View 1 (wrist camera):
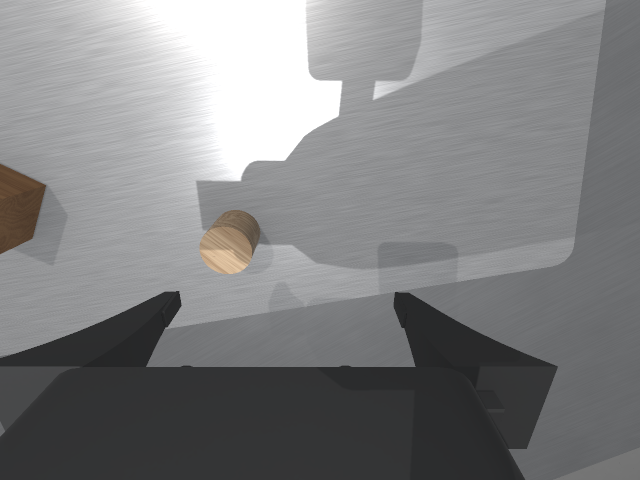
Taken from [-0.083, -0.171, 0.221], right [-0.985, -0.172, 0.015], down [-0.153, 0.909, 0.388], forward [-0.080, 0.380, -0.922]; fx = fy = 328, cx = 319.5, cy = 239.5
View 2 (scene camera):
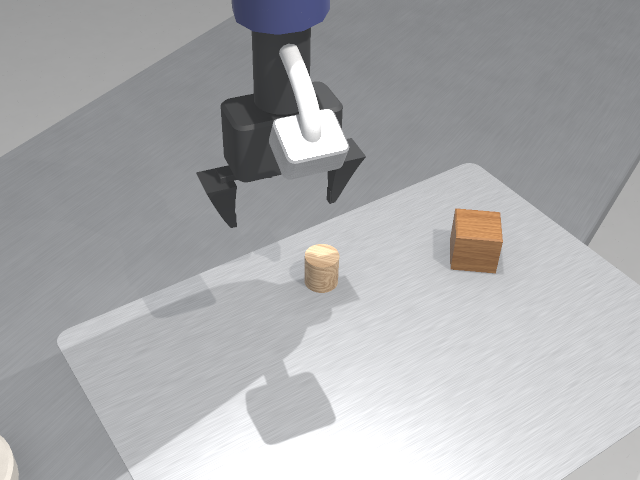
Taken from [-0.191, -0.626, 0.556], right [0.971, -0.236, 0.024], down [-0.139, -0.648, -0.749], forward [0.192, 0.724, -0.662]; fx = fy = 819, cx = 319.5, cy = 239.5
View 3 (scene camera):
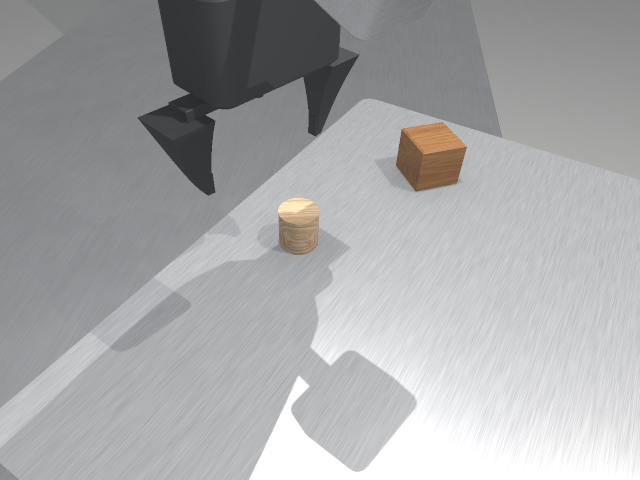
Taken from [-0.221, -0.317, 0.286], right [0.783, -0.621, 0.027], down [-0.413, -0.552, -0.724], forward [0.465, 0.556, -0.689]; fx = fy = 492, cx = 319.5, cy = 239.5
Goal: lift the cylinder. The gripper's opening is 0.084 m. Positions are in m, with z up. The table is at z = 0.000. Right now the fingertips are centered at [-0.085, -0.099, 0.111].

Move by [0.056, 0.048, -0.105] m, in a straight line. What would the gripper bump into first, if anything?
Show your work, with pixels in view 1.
Path of the gripper's tip: [288, 298] to [213, 263]
Height above the table: 0.111 m to 0.005 m
Nothing is in the way.
Answer: Nothing

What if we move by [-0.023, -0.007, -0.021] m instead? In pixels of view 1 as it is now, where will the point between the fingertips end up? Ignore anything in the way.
[343, 266]

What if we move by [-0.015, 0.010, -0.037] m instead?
[319, 278]

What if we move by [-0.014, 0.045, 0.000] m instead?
[305, 387]

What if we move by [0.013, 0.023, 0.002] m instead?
[248, 342]

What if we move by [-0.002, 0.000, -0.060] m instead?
[300, 240]

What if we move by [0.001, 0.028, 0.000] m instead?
[277, 353]

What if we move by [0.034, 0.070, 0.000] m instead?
[194, 413]

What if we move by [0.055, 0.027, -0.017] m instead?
[163, 310]
